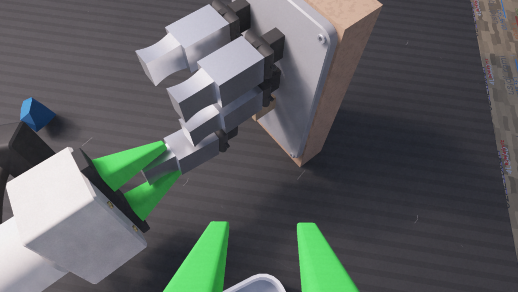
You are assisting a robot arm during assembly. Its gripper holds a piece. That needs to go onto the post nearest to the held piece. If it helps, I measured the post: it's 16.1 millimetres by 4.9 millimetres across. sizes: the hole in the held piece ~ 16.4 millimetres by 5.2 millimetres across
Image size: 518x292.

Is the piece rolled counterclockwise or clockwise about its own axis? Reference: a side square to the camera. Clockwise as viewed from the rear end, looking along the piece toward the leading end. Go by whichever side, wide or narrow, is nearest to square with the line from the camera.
counterclockwise
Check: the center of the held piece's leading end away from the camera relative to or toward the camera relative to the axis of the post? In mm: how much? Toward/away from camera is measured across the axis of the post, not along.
Hard to tell from this view: somewhere between 5.0 mm toward and 6.0 mm away. A closer look or another angle would help.
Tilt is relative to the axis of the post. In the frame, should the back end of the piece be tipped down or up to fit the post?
down
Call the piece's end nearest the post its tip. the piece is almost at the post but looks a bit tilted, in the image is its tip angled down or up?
its tip is angled down.
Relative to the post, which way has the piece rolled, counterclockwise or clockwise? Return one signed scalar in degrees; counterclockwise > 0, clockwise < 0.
2
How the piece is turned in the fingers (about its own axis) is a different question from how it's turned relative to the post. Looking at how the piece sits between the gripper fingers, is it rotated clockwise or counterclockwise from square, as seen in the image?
Clockwise
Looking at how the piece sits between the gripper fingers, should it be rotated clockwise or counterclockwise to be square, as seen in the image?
Counterclockwise
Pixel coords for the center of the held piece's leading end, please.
x=234, y=124
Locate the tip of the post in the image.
x=253, y=114
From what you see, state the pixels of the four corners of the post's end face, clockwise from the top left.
x=251, y=107, x=255, y=111, x=255, y=121, x=252, y=117
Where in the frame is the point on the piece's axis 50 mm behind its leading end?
x=178, y=153
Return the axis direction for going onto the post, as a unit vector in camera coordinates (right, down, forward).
[0.78, -0.56, 0.29]
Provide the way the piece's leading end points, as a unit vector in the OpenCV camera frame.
[0.80, -0.47, 0.38]
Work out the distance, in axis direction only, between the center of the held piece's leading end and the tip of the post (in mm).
17.3 mm
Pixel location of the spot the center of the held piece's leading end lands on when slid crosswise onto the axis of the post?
x=236, y=126
